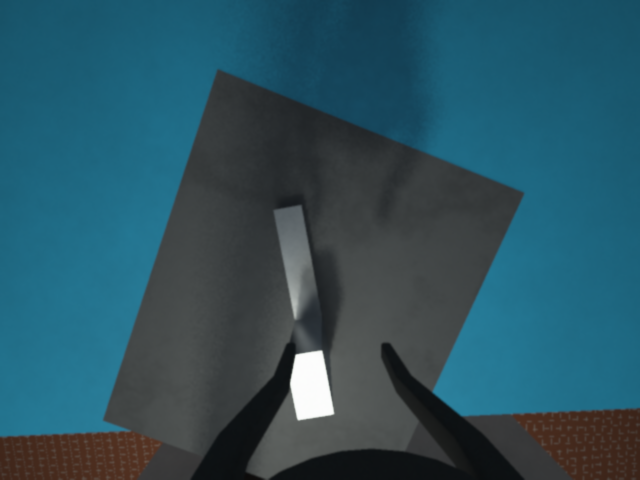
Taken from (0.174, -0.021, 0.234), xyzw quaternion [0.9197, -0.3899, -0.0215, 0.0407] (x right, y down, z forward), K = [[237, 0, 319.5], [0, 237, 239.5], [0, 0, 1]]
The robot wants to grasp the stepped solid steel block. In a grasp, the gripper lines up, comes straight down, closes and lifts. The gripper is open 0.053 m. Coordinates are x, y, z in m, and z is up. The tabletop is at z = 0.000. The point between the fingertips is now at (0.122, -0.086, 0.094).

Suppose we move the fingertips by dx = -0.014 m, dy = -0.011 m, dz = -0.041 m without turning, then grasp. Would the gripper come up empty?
Yes.

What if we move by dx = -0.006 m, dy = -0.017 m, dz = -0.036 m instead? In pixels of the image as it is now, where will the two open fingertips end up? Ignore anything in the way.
(311, 344) and (379, 344)

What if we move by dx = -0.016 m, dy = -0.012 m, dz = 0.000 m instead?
(292, 381) and (376, 381)

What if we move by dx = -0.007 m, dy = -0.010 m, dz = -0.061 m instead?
(306, 325) and (366, 325)

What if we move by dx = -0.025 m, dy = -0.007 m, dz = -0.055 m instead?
(288, 340) and (350, 340)
